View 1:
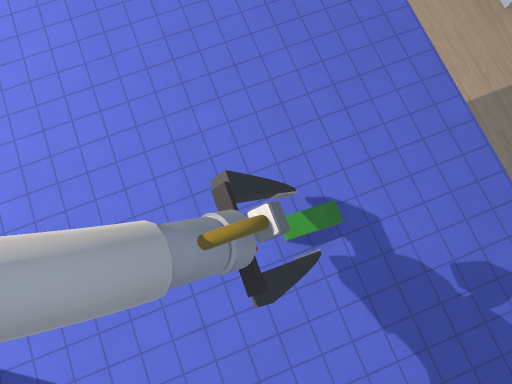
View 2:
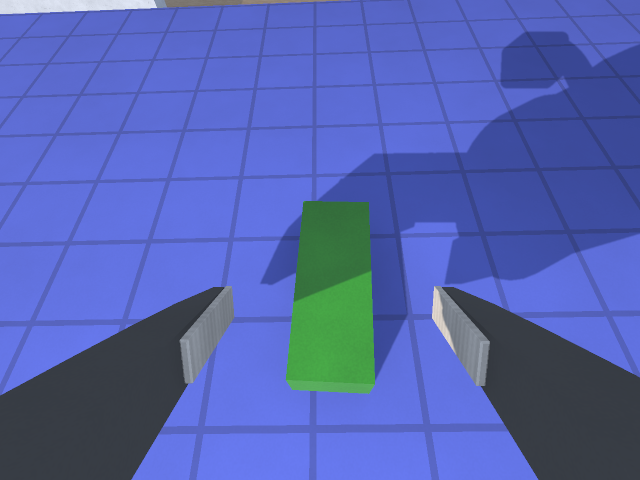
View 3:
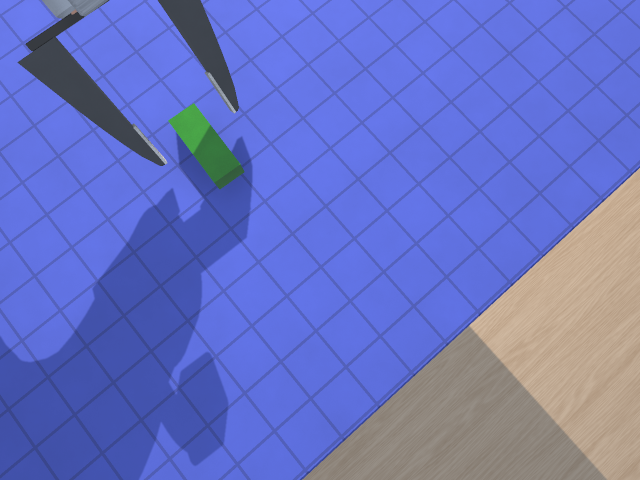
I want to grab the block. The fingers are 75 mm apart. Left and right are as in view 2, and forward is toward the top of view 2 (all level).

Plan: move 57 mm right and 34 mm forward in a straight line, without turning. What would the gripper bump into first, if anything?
The block
